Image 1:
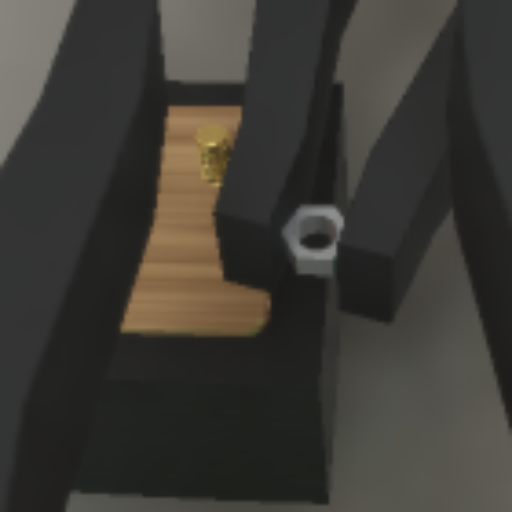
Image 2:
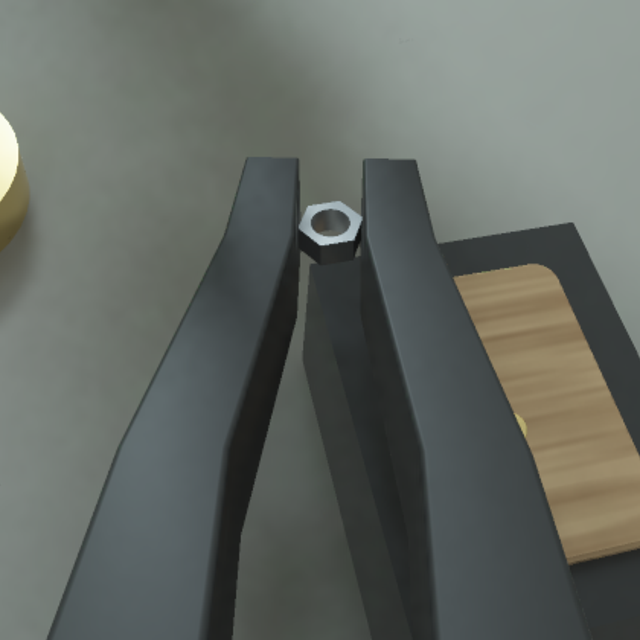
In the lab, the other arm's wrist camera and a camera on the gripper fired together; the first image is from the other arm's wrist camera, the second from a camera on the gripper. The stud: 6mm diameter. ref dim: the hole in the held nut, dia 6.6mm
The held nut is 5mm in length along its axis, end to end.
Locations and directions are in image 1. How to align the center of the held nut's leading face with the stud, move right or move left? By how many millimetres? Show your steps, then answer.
Lower end at (317, 250), stud at (212, 134)
Gap along the axis ≈ 8.5 mm
Pushed straight on, it lands at (320, 284)
Its miss has a component of 90.8 px right
Scale that way ≈ 5.83 px/mm
Offset = 90.8 / 5.83 = 15.6 mm
So: left, 15.6 mm

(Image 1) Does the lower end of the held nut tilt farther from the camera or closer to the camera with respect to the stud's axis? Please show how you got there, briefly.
If it were straight, the held nut would be seen about 41° from end-on
It's seen about 33° from end-on
Its top leans 41 - 33 = 8° closer to the camera, so its lower end points farther from the camera
So: farther

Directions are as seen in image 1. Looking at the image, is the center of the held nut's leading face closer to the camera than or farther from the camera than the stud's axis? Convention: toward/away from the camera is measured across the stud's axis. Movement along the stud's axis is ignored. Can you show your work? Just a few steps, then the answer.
Image 1: lower end at (317, 250), stud at (212, 134)
Image 2: lower end at (330, 244), stud at (509, 427)
Let g be the gap along the axis, d the offset away from image 1's camera, and s the offset to the right in image 1
s ≈ 15.6 mm
In image 1 it looks -20.4 mm out along the axis: 0.73 g + 0.69 d - 0.03 s = -20.4
In image 2 it looks 13.3 mm out along the axis: 0.48 g - 0.53 d - 0.7 s = 13.3
Solving: g = 8.6 mm, d = -37.9 mm
So: closer
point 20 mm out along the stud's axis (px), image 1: (200, 50)
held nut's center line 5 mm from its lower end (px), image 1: (316, 232)
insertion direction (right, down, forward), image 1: [0.05, 0.75, 0.66]
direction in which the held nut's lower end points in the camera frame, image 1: [0.04, 0.64, 0.77]
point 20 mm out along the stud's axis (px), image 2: (539, 366)
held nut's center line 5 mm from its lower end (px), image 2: (330, 223)
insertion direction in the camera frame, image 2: [-0.06, 0.61, 0.79]
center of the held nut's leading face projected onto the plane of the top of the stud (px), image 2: (327, 272)

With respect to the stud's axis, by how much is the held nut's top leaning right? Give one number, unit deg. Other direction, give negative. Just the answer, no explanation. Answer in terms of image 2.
-5

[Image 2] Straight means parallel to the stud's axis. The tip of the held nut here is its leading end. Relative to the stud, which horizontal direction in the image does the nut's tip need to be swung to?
Left
